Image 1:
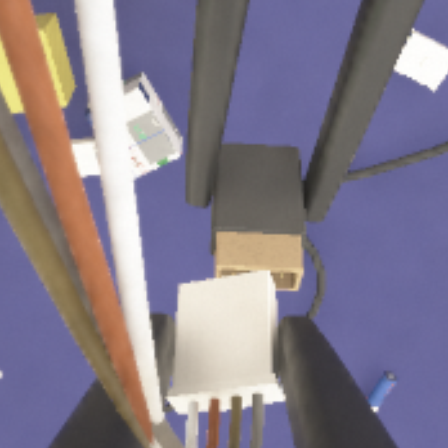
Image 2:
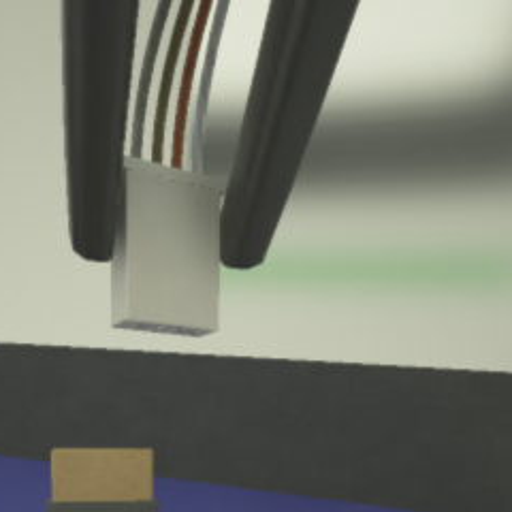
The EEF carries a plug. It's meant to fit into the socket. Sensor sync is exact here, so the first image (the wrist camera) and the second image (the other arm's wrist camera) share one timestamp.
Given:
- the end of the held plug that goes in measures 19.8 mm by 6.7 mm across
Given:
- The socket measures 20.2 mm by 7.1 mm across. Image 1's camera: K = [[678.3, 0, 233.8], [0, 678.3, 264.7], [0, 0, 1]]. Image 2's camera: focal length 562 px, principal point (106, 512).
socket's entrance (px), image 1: (258, 278)
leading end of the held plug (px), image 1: (227, 285)
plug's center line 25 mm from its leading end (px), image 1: (225, 391)
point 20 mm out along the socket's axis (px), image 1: (259, 344)
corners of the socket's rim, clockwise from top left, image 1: (220, 269), (298, 272), (294, 288), (219, 285)
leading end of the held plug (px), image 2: (165, 329)
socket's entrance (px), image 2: (100, 449)
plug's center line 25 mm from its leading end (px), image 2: (166, 187)
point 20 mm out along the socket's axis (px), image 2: (100, 361)
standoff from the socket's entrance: 21.6 mm
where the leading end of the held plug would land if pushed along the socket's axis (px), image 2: (164, 447)
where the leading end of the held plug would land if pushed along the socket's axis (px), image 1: (228, 210)

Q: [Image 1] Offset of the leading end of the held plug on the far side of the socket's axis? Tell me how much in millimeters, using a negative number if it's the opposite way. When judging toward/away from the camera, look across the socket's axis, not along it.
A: -26.6

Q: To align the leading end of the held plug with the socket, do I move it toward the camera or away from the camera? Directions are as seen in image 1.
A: away

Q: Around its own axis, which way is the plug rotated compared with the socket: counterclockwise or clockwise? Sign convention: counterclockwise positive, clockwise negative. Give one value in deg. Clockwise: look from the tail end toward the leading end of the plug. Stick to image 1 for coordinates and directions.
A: 19.8

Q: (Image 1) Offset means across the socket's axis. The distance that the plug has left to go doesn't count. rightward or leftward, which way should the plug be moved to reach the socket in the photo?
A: rightward

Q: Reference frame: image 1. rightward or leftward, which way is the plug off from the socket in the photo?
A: leftward

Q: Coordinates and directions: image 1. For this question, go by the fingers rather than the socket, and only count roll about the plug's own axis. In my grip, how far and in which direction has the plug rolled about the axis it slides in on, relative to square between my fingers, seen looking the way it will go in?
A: 16.9° counterclockwise

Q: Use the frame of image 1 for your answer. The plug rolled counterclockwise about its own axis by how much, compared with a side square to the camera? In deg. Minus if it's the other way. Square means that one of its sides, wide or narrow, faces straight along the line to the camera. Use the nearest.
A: 16.9
